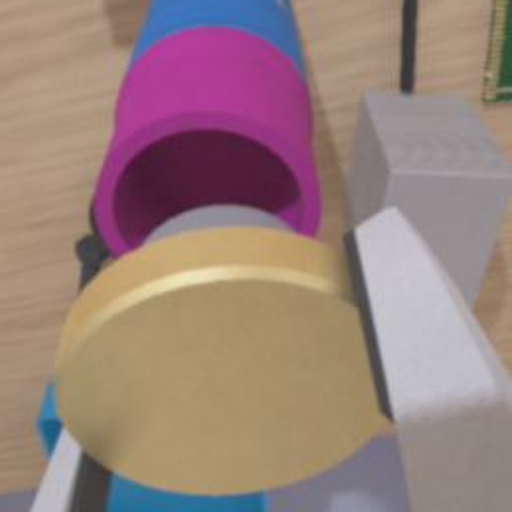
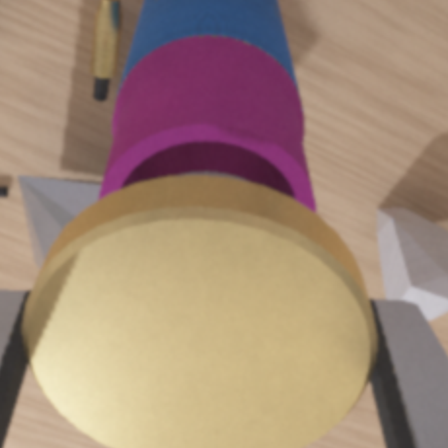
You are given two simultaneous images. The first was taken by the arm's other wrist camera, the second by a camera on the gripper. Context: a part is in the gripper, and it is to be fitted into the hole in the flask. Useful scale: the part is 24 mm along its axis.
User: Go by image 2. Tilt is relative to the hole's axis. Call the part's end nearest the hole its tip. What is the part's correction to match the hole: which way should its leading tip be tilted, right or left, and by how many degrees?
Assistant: Left, 2.2 degrees

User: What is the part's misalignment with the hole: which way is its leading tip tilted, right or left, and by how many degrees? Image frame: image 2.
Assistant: Right, 2.2 degrees

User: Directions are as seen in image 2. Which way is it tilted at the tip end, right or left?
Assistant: right

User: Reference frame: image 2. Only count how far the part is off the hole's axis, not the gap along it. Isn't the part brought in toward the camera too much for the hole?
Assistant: Yes

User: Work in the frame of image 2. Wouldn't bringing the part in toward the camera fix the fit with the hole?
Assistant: No

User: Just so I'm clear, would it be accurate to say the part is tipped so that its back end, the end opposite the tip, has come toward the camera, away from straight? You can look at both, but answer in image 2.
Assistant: Yes
